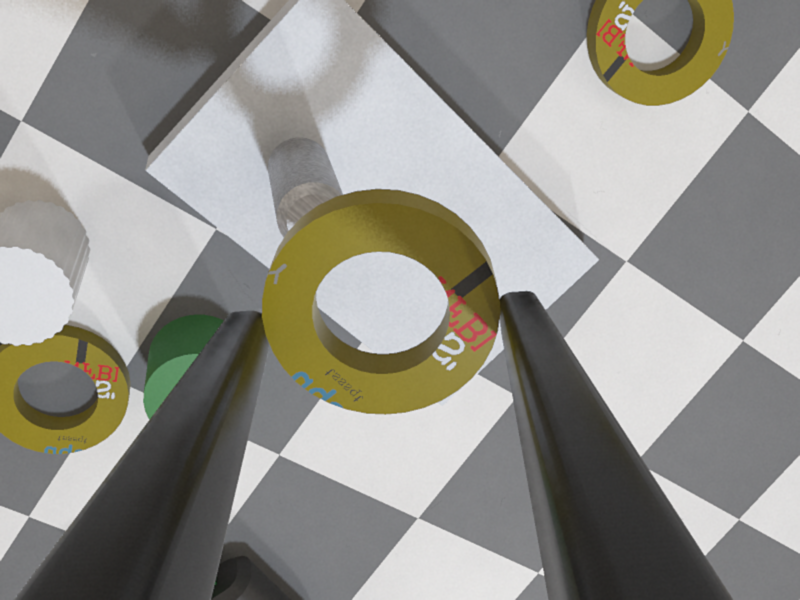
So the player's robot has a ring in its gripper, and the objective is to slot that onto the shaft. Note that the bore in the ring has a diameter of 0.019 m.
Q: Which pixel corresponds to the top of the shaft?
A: (314, 220)
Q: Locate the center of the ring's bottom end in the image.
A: (382, 296)
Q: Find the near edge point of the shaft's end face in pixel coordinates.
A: (305, 195)
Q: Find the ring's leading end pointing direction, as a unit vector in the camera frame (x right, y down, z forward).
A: [0.01, -0.45, 0.89]
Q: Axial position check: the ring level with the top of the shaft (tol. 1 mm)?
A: No
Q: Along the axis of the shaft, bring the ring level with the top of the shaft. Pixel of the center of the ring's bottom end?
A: (346, 204)
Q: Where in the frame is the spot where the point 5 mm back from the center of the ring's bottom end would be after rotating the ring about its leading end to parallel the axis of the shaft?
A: (388, 311)
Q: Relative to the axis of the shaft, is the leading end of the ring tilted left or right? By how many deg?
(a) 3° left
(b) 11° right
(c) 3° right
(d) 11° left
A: b
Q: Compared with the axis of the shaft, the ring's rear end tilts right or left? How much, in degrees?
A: 11° left
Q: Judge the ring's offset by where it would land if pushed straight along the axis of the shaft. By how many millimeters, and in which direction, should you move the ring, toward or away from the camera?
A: 1.0 mm away from the camera
